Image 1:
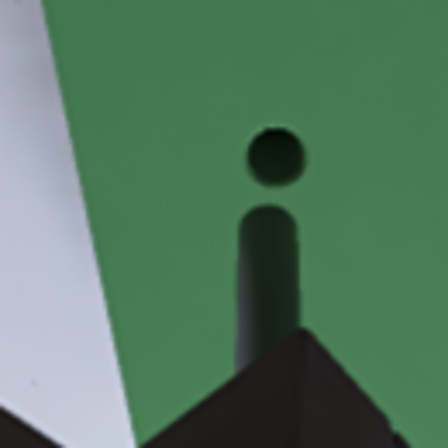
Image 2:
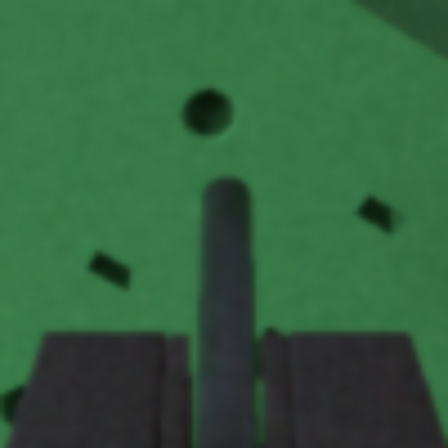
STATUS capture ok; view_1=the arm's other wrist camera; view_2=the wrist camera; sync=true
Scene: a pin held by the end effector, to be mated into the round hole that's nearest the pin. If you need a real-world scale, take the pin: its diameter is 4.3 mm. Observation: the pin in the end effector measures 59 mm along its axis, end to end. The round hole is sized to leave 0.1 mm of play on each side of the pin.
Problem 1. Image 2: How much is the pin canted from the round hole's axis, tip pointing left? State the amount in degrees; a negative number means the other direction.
0.7
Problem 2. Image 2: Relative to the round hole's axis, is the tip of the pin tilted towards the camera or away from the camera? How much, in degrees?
1.3 degrees away
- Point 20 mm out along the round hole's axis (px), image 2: (205, 212)
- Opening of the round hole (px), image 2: (210, 115)
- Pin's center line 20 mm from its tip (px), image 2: (226, 313)
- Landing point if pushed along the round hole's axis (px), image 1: (261, 139)
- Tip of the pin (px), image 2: (226, 200)
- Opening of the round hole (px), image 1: (275, 156)
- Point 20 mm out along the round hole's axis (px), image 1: (284, 264)
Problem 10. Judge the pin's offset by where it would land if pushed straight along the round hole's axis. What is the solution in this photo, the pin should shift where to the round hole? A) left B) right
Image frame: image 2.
A
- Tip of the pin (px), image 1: (268, 233)
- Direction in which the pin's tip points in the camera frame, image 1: [0.00, -0.60, 0.80]
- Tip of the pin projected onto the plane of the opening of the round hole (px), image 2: (229, 116)
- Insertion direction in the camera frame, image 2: [0.01, -0.62, 0.79]
